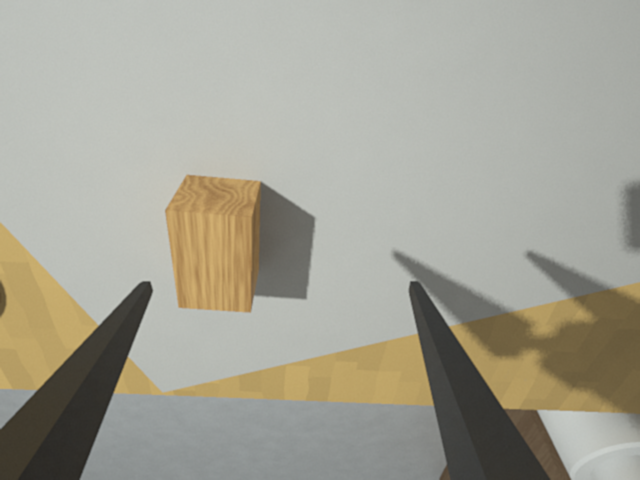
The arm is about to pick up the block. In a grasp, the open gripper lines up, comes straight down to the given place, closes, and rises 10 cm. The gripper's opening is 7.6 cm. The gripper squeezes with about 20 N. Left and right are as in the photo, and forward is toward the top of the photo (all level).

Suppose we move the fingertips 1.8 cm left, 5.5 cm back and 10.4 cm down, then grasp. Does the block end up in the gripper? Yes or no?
No

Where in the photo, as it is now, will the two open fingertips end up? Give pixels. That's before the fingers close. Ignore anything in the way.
(202, 238) and (332, 238)

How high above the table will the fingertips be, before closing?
1.6 cm

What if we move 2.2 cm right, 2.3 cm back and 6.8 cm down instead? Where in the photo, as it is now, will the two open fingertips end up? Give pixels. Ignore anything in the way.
(259, 225) and (421, 226)

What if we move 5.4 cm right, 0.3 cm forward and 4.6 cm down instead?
(329, 199) and (525, 199)

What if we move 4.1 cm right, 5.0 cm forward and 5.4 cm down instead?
(292, 64) and (518, 66)

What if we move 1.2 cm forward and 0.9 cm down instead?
(152, 236) and (408, 237)

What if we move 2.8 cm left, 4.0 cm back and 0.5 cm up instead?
(91, 384) and (314, 384)

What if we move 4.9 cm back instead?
(184, 386) and (392, 385)

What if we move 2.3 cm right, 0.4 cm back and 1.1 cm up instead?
(223, 322) and (494, 322)
